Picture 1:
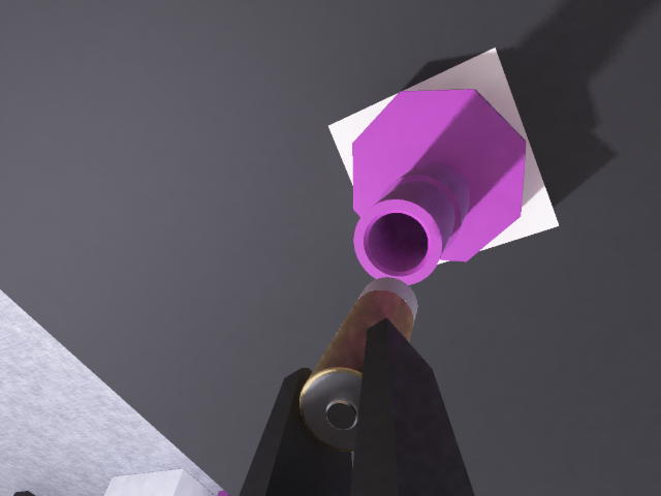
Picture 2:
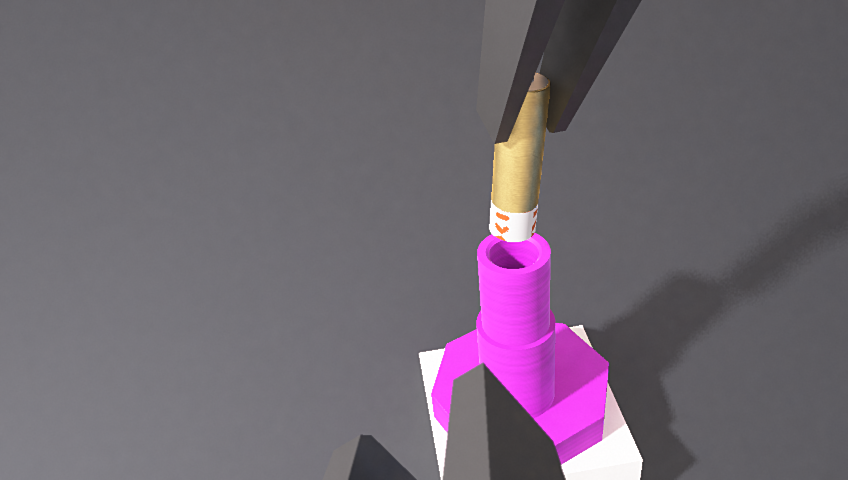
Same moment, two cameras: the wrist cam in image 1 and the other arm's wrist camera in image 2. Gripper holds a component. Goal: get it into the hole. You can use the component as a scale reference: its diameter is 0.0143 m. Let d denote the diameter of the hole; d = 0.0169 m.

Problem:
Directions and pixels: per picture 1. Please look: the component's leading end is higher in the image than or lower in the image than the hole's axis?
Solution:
Lower
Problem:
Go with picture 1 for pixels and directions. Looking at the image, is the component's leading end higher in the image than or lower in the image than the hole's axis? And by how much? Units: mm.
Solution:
10.7 mm lower
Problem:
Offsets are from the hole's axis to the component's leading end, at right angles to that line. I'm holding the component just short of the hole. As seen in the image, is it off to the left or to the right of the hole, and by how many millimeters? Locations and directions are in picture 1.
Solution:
To the right, 2.0 mm
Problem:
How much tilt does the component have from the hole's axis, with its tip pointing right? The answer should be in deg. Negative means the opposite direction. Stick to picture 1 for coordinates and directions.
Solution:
-4.7
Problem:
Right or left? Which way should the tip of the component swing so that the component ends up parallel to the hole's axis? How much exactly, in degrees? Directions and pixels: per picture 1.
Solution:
4.7° right
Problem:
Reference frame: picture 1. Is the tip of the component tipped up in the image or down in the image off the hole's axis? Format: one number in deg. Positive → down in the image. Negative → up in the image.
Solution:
3.2
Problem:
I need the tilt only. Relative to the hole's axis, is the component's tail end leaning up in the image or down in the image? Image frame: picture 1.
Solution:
Up
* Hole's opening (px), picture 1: (396,243)
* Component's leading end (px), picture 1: (388,304)
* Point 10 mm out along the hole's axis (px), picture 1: (388,253)
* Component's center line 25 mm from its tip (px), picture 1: (371,345)
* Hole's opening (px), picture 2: (513,251)
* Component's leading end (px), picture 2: (512,229)
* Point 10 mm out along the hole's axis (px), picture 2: (513,227)
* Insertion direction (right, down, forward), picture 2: [0.10, 0.78, 0.61]
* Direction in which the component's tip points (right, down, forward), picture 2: [0.00, 0.81, 0.59]
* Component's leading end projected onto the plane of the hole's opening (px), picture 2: (513,272)
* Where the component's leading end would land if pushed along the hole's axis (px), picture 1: (402,281)
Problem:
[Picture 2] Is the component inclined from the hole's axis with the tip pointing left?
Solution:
Yes
